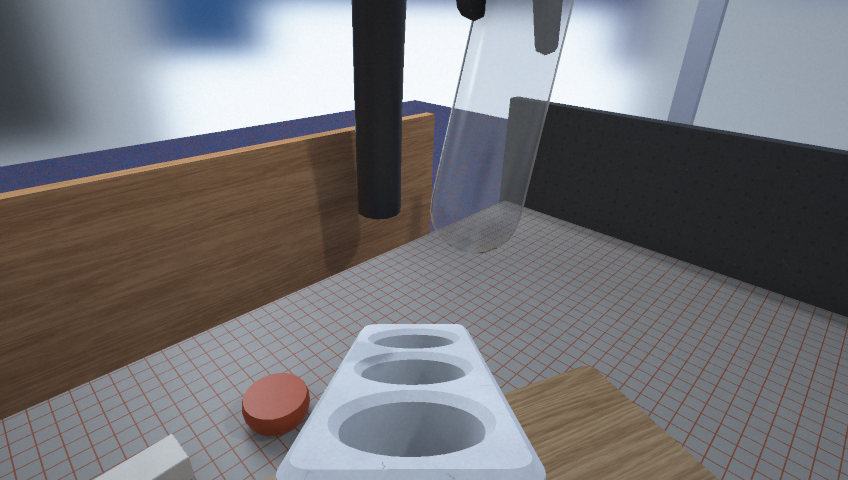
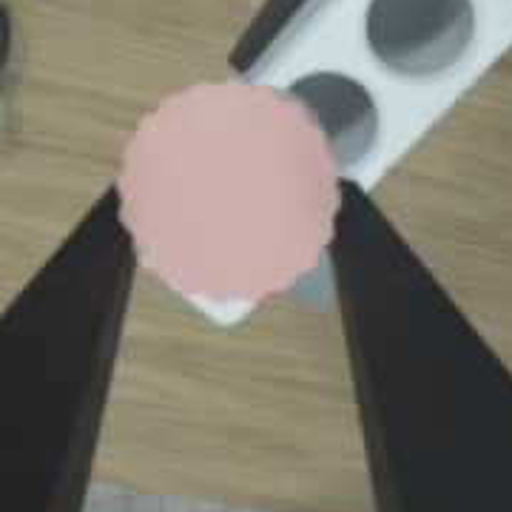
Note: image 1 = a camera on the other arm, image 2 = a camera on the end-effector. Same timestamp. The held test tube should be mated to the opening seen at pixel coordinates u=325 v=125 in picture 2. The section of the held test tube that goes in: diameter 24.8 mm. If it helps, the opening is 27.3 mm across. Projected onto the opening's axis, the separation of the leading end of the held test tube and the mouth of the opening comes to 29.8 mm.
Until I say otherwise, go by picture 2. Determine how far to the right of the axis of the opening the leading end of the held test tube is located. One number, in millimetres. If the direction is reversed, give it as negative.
-13.3

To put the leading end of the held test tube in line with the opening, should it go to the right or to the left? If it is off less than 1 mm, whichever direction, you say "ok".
right

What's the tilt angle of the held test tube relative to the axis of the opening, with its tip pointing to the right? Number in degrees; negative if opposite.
3

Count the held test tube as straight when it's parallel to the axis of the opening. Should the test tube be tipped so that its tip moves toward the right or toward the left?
Its tip should move toward the left.

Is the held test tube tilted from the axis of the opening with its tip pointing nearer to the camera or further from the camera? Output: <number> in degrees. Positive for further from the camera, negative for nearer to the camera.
14

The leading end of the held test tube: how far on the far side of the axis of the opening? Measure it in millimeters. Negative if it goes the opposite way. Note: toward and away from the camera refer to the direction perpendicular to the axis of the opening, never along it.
-8.0
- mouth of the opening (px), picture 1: (413, 365)
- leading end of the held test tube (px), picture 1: (465, 252)
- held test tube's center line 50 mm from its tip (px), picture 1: (508, 70)
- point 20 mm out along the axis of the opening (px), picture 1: (412, 290)
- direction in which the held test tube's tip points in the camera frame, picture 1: [-0.22, 0.97, 0.10]
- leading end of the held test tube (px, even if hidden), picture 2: (271, 140)
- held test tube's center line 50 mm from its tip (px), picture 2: (251, 164)
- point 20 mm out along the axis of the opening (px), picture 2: (332, 150)
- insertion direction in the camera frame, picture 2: [0.02, -0.25, 0.97]
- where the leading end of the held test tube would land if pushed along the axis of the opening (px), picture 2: (268, 104)
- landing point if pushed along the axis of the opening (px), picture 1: (465, 359)
